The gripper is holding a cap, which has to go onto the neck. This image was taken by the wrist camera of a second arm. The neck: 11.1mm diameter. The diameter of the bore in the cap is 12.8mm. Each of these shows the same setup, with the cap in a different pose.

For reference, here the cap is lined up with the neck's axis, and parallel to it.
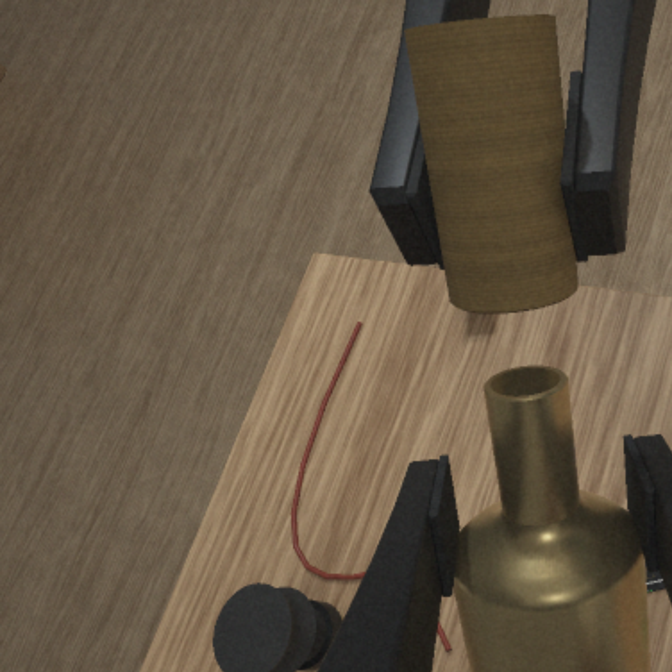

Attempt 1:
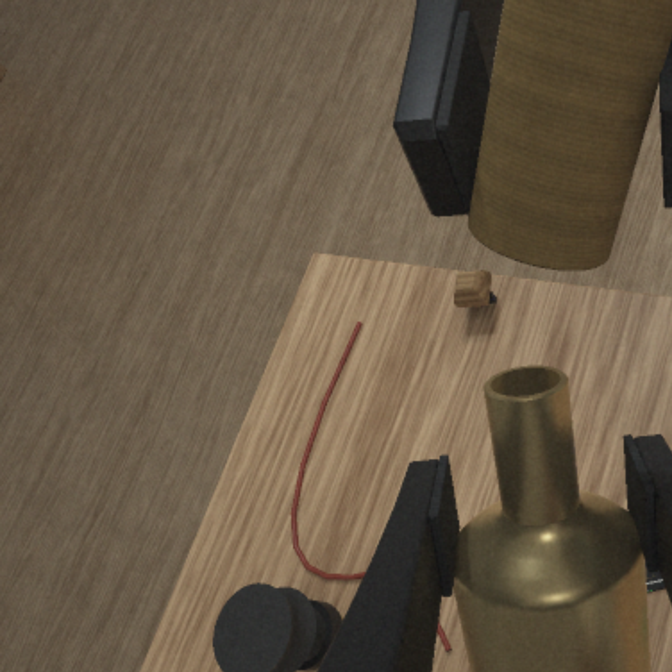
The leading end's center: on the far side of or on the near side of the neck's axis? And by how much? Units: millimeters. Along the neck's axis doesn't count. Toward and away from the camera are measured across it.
7 mm to the near side

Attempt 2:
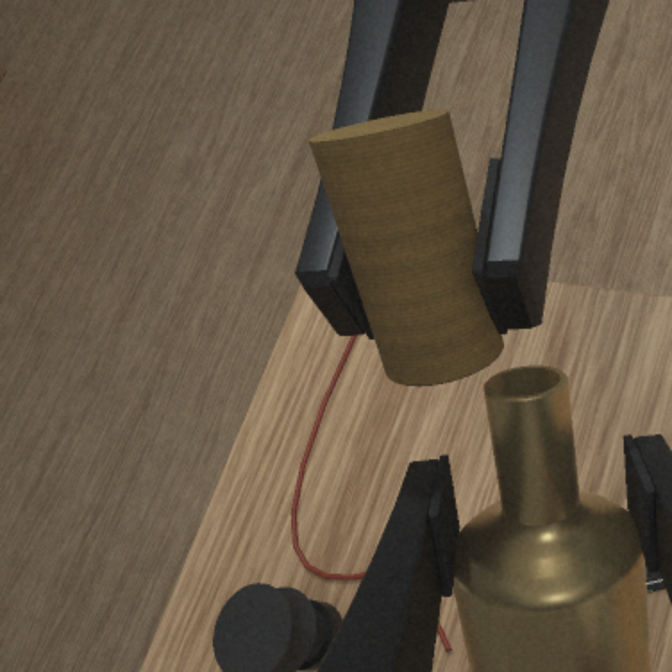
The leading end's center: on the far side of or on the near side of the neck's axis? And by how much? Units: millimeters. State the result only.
4 mm to the far side

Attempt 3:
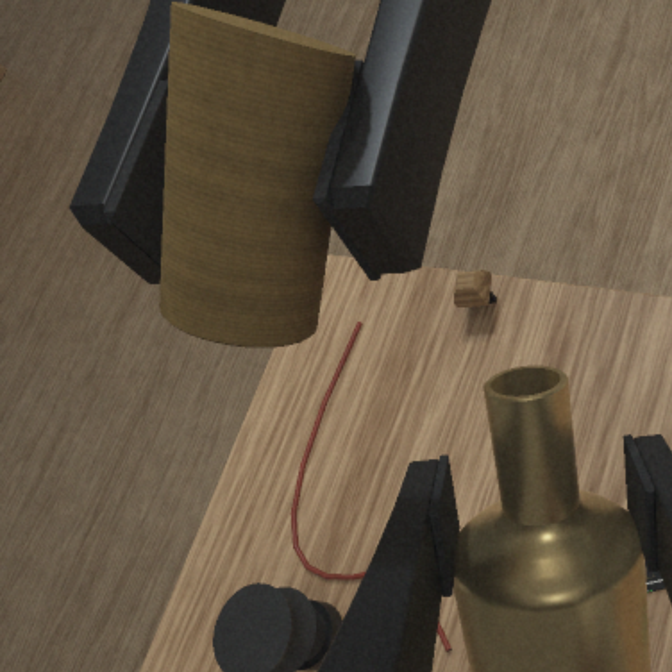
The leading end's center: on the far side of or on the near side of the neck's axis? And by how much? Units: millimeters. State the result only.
1 mm to the near side
